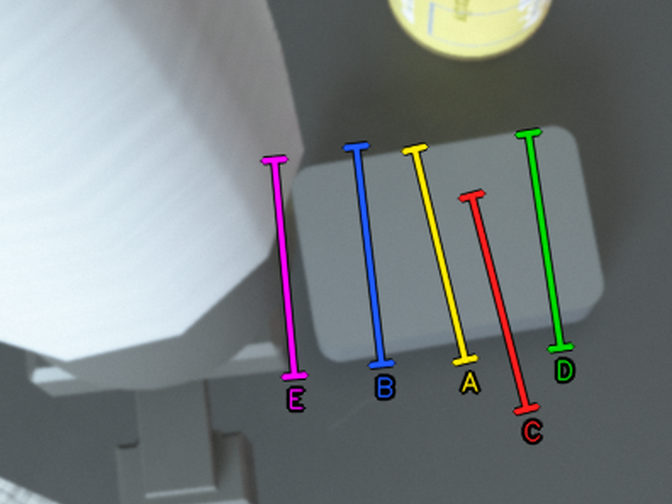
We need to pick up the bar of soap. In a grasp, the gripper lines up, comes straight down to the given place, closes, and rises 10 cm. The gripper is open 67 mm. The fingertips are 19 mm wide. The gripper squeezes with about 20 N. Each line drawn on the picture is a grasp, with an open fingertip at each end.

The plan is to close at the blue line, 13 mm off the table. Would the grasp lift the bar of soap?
Yes
